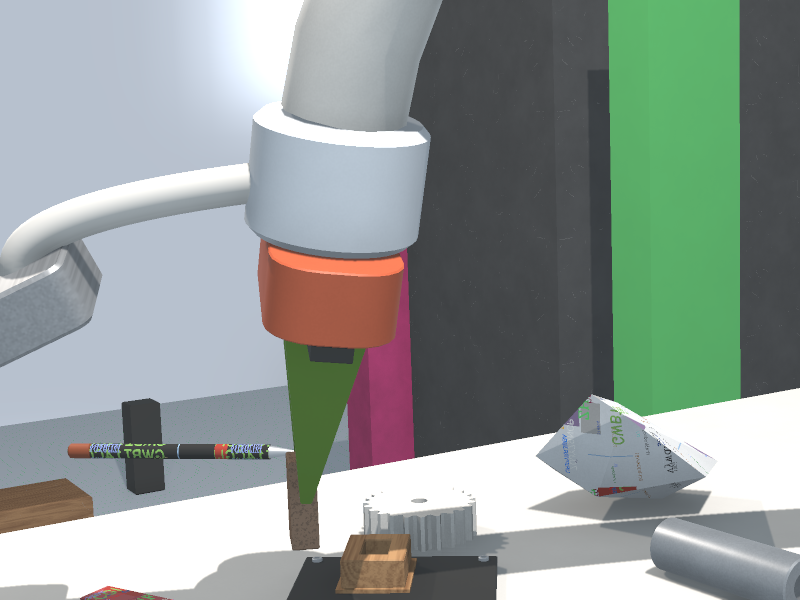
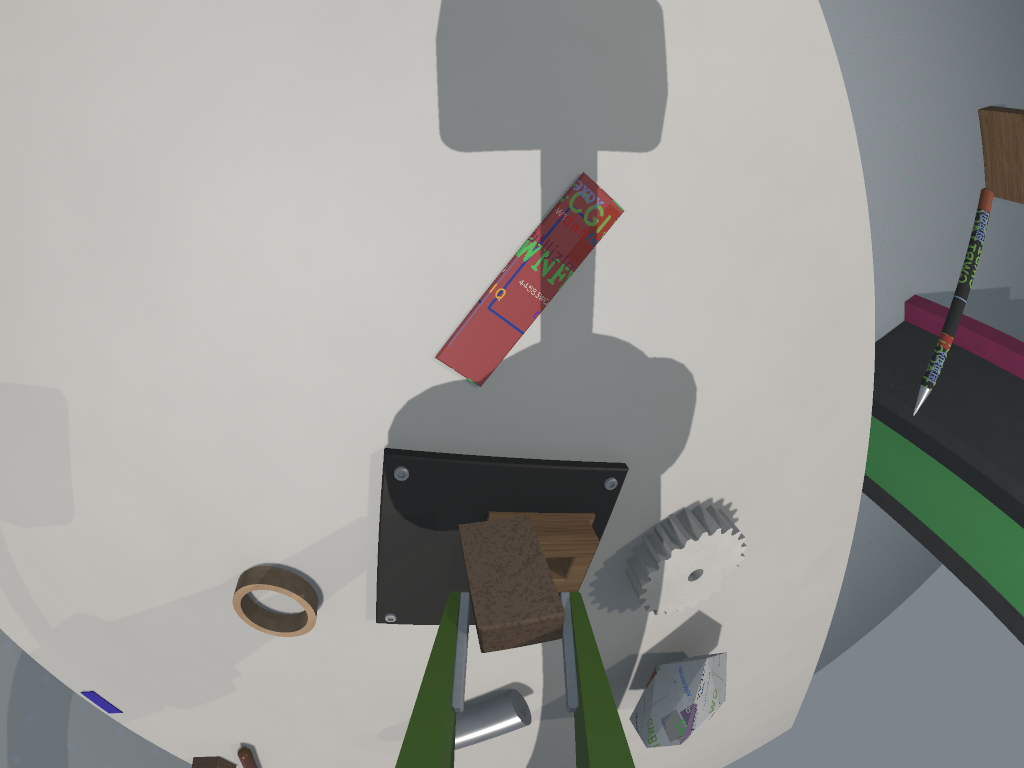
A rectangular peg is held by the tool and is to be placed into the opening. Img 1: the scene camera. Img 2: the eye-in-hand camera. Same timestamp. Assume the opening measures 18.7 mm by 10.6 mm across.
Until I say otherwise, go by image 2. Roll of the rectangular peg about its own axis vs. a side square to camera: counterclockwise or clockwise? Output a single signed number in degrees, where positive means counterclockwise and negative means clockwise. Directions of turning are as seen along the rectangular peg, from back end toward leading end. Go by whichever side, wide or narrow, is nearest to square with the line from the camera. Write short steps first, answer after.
Across its leading end, its midline runs from [462, 537] to [526, 527]
Square to the camera, that would run from [463, 540] to [526, 524]
So it's rolled about 8° clockwise
So: -8
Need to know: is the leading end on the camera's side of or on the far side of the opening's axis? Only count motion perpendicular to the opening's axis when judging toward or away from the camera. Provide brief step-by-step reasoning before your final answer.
Image 2: leading end at [494, 532], opening at [543, 570]
Image 1: leading end at [304, 542], opening at [376, 546]
Let g be the gap along the axis, d the offset away from image 2's camera, and s the offset to the right in image 2
s ≈ -10.1 mm
In image 2 it looks -13.6 mm out along the axis: 0.77 g + 0.64 d + 0.03 s = -13.6
In image 1 it looks -27.2 mm across the axis (right is positive): 0.95 d - 0.31 s = -27.2
Solving: g = 9.3 mm, d = -31.9 mm
So: camera's side
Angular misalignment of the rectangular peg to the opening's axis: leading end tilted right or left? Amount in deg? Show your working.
Leading end at [494, 532]
30 mm back along its center line: [519, 622]
If it were straight, that would be at [519, 622]
The difference has a component of 0.0 px right
At about 4.6 px/mm, that's 0.0 / 4.6 = 0.0 mm
Its back end leans asin(0.0 / 30) = 0° that way
So: 0°
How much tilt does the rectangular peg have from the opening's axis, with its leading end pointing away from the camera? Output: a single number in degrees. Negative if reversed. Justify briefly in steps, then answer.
Leading end at [494, 532]
30 mm back along its center line: [519, 622]
If it were straight, that would be at [519, 622]
The difference has a component of 0.0 px towards the camera
At about 2.51 px/mm, that's 0.0 / 2.51 = 0.0 mm
Its back end leans asin(0.0 / 30) = 0° that way
So: 0
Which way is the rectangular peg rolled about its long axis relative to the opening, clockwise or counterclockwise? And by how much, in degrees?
counterclockwise, 13°
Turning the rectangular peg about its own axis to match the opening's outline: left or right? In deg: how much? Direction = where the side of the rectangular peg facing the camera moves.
right, 13°
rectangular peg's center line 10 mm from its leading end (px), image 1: [303, 517]
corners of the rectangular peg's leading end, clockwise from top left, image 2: [460, 524], [526, 515], [526, 539], [463, 548]
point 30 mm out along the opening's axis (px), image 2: [570, 644]
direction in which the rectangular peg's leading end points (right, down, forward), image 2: [-0.21, -0.40, 0.89]
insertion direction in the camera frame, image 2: [-0.21, -0.40, 0.89]
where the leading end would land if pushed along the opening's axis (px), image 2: [488, 511]
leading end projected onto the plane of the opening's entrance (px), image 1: [305, 565]
